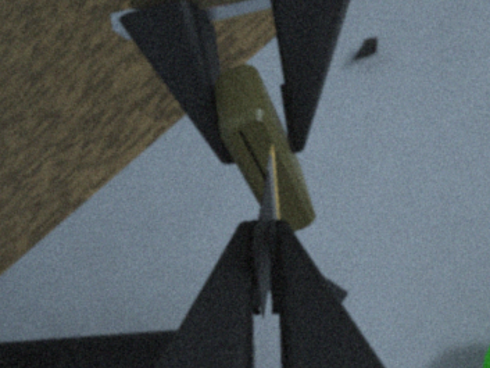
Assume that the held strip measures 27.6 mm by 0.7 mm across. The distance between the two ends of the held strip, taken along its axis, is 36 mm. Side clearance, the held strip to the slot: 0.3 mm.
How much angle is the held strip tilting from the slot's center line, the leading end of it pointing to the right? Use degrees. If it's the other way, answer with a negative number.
15
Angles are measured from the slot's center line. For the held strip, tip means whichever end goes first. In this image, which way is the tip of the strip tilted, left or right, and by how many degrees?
Right, 15 degrees
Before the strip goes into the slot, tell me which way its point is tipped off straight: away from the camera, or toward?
Toward
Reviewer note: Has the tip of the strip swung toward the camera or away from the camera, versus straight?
The tip has swung 3° toward the camera.
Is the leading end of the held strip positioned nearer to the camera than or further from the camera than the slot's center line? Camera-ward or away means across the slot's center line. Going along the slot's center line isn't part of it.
Nearer
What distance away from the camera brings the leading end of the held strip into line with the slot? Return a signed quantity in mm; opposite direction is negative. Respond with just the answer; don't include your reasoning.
4.1
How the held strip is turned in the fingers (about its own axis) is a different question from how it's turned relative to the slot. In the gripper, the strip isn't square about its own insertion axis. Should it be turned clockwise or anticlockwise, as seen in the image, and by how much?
clockwise, 3°
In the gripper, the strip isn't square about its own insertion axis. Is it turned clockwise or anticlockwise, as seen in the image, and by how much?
anticlockwise, 3°
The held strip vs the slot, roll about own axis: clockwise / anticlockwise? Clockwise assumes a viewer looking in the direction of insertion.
Clockwise
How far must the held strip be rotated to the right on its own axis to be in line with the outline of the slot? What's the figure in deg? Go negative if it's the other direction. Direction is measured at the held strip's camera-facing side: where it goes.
-18
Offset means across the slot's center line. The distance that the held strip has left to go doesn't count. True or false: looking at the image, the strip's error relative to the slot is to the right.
True
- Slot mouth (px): [258, 167]
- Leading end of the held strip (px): [275, 184]
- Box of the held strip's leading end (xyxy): [271, 146, 279, 216]
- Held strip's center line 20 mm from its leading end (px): [266, 237]
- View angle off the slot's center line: 36°
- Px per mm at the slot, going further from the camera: 2.6
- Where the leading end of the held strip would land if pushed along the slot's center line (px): [268, 153]
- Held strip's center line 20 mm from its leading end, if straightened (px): [287, 231]
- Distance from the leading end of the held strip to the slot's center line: 5.6 mm
